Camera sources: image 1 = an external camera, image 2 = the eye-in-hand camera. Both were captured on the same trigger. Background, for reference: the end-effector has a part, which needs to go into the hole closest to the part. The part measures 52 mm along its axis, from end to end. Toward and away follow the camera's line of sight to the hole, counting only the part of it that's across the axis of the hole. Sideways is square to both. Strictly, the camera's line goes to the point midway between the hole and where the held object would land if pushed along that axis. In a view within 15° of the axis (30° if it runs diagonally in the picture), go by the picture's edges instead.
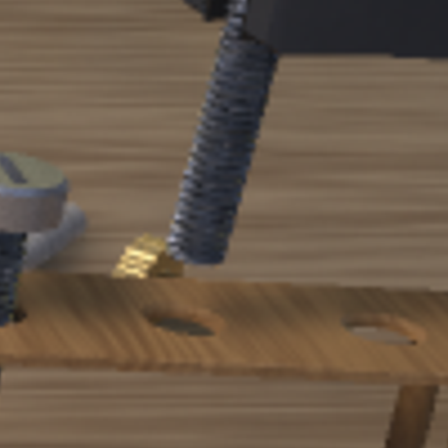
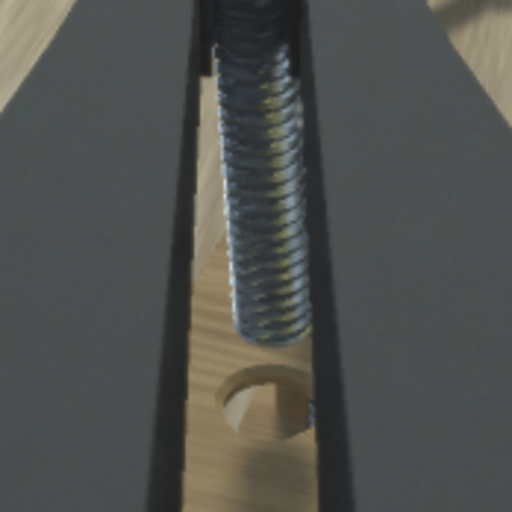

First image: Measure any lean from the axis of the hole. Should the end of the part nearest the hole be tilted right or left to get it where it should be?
right

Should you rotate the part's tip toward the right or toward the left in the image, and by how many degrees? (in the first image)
Toward the right, 2.1°

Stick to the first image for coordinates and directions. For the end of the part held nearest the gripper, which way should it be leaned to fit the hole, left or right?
left

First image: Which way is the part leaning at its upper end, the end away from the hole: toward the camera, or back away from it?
Toward the camera
